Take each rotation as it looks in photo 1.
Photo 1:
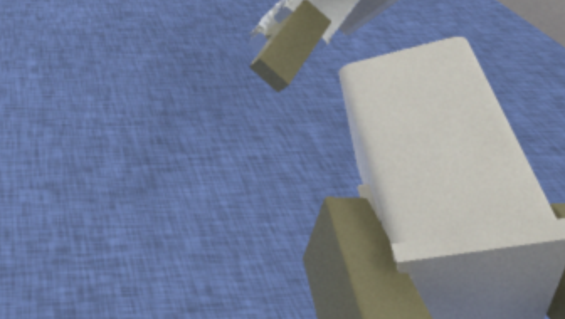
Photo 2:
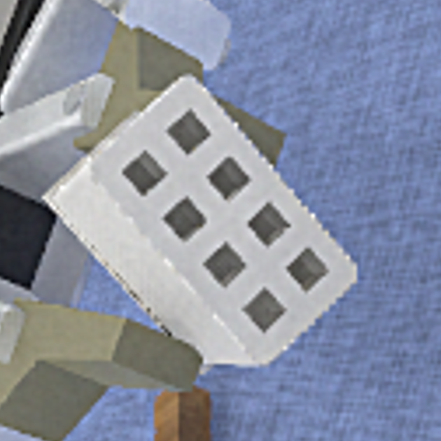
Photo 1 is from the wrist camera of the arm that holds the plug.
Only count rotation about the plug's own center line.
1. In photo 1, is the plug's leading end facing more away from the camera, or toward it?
Away
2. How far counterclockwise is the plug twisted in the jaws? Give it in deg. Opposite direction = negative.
26.6
